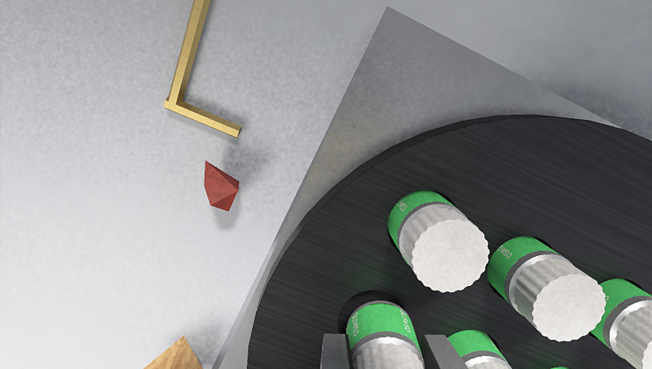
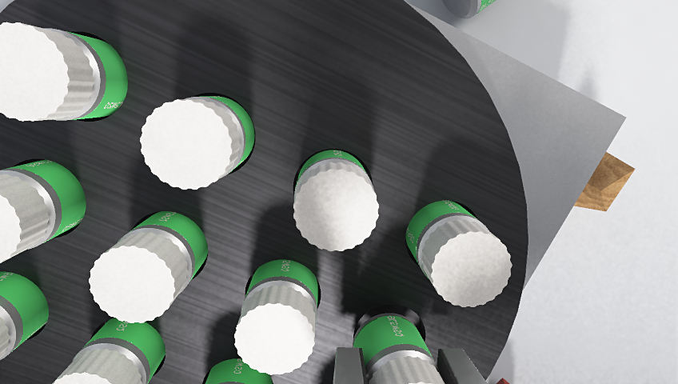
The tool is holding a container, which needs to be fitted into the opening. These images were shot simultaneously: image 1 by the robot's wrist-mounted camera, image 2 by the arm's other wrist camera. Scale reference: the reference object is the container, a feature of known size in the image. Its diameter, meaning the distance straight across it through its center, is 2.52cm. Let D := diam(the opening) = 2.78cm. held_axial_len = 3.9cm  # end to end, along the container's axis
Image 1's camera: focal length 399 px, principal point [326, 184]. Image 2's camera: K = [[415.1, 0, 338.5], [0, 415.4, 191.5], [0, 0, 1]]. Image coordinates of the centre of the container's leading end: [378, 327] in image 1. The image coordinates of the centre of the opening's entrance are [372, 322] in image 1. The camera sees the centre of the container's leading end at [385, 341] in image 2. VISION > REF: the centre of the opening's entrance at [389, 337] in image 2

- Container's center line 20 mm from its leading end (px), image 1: [384, 361]
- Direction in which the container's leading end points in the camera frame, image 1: [0.03, -0.23, 0.97]
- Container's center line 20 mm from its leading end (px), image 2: [398, 376]
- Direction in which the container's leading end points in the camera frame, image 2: [-0.12, -0.22, 0.97]
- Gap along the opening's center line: 3.0 mm
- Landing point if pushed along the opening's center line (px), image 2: [383, 336]
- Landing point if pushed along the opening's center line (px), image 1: [377, 322]
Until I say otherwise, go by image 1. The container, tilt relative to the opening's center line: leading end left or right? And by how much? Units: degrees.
Right, 4°
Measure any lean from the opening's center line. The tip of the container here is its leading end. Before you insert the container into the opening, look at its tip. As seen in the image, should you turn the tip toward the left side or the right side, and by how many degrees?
The left side, 4 degrees
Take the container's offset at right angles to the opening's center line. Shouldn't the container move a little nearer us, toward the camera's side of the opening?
Yes
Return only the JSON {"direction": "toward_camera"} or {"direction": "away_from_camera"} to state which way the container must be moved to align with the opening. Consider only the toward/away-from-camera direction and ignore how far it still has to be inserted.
{"direction": "toward_camera"}
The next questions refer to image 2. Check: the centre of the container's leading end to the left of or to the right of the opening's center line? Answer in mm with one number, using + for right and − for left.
-2.0
